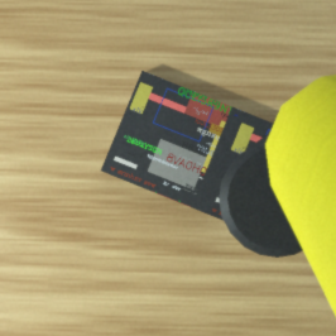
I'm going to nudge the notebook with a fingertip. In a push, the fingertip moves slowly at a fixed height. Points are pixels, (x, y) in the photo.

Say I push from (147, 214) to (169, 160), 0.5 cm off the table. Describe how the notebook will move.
It slides, and turns clockwise by about 15° (seen from above).
